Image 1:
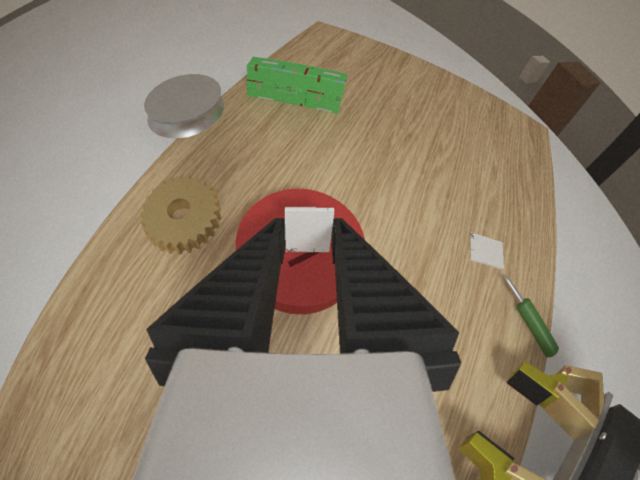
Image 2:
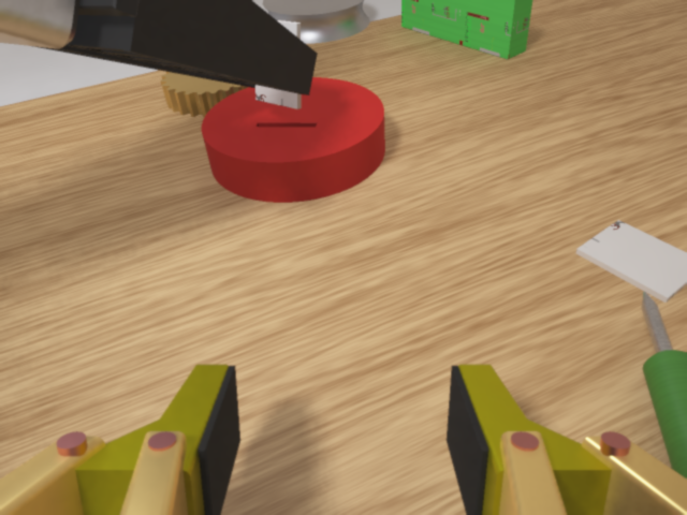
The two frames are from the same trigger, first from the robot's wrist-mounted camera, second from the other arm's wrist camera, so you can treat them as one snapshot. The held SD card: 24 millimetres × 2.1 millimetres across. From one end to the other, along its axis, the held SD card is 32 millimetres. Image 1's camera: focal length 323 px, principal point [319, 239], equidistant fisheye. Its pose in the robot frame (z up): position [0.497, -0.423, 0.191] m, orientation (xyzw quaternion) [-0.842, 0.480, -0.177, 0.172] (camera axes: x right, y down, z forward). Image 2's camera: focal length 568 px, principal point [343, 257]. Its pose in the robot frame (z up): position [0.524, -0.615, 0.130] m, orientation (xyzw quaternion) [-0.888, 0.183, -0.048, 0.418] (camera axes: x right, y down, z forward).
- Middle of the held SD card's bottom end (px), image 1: [307, 250]
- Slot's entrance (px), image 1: [308, 254]
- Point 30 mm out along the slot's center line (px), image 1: [314, 230]
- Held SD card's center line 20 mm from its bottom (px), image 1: [308, 225]
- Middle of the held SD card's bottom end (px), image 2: [277, 104]
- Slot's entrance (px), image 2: [286, 124]
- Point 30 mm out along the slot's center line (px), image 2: [275, 54]
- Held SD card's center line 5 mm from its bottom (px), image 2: [277, 91]
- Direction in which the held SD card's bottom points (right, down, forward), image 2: [-0.03, 0.89, 0.46]
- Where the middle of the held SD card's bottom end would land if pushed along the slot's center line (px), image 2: [281, 125]
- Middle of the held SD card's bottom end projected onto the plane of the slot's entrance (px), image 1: [305, 257]
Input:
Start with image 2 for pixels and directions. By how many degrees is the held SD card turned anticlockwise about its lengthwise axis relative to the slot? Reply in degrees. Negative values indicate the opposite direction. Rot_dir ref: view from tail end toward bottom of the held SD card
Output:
-31
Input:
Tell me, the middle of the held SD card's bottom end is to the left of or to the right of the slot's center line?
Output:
Left
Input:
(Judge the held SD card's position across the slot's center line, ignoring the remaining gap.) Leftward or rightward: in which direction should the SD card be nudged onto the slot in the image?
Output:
Rightward
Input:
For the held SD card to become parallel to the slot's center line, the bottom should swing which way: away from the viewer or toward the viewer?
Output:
Away
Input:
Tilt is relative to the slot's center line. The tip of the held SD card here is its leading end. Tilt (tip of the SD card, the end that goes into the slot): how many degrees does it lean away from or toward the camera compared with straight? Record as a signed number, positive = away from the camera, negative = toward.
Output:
-12°
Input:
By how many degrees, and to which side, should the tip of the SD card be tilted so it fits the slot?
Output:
7° to the right
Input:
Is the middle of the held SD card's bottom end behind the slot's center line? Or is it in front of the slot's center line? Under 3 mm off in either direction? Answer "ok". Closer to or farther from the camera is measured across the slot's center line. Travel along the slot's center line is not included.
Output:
ok
